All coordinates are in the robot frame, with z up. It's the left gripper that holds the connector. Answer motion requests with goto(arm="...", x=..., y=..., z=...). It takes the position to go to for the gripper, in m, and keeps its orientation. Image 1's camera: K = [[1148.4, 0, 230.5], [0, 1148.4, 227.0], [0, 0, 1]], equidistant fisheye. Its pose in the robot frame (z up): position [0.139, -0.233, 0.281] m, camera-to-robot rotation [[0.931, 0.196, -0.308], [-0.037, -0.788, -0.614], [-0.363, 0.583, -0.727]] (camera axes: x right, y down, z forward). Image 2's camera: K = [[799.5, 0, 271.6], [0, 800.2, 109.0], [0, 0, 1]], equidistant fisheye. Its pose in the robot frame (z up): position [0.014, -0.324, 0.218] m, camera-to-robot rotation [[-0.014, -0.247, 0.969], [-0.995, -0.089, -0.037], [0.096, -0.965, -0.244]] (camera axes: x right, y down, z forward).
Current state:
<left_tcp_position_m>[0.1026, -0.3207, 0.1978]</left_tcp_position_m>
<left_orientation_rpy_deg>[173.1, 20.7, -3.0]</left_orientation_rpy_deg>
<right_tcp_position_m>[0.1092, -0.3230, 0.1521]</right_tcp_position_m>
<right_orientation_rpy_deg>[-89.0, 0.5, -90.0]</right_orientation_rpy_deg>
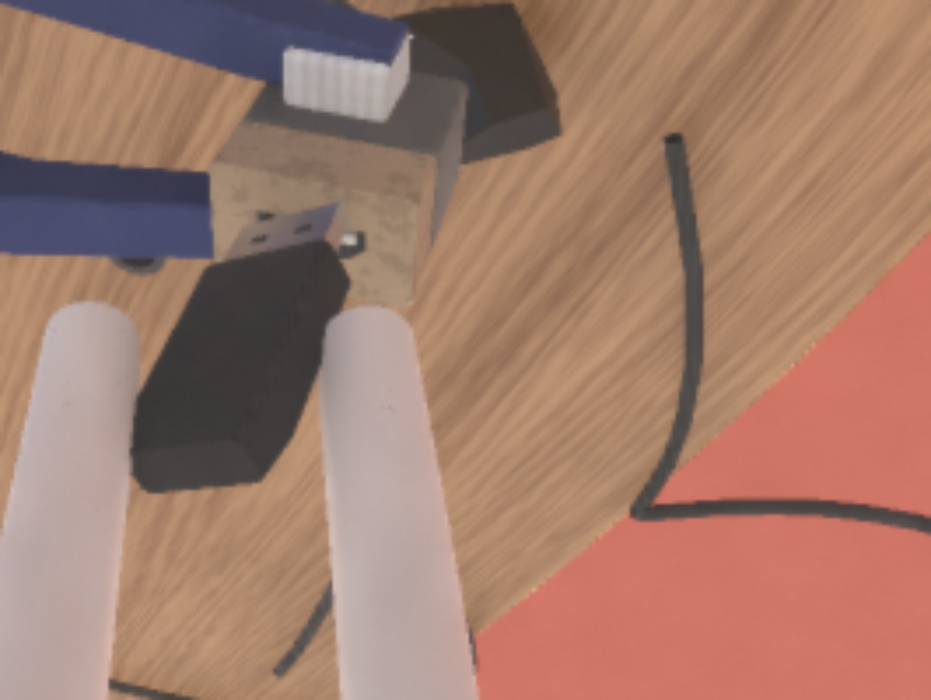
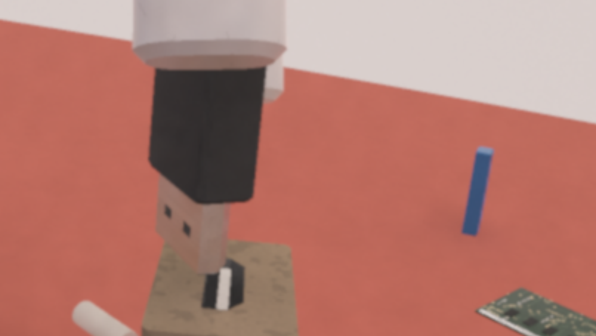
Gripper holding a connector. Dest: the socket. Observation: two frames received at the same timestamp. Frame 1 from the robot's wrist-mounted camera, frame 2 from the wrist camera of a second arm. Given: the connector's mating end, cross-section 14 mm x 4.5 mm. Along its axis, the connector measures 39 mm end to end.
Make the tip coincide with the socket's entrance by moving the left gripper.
goto(arm="left", x=0.1029, y=-0.3250, z=0.1939)
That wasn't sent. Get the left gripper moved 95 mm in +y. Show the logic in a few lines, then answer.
Now at [0.1026, -0.3207, 0.1978]
Move by [0.0000, 0.0950, 0.0000]
x: 0.1026 + 0.0000 = 0.1026
y: -0.3207 + 0.0950 = -0.2257
z: 0.1978 + 0.0000 = 0.1978
=> goto(arm="left", x=0.1026, y=-0.2257, z=0.1978)
